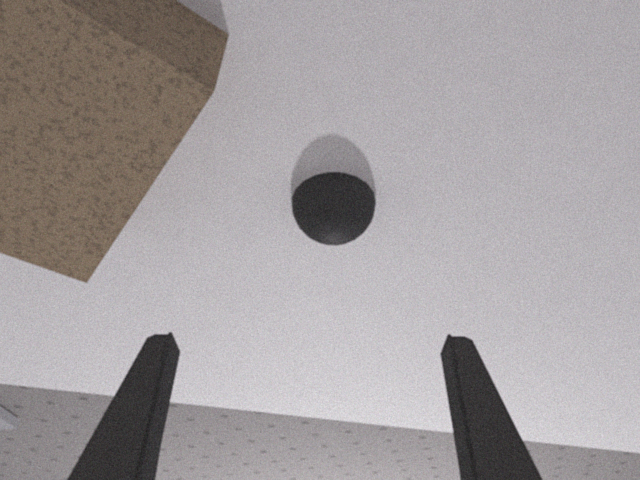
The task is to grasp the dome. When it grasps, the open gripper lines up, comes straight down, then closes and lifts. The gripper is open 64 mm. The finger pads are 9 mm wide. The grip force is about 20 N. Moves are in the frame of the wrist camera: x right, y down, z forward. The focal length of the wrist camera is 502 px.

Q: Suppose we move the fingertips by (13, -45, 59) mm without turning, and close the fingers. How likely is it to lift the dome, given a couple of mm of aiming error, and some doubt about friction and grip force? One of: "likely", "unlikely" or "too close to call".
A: unlikely

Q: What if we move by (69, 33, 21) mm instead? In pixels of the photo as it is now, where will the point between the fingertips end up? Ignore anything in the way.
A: (557, 442)

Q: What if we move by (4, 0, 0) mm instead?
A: (328, 342)

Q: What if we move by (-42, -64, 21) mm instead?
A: (162, 99)

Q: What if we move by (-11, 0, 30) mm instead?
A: (274, 322)
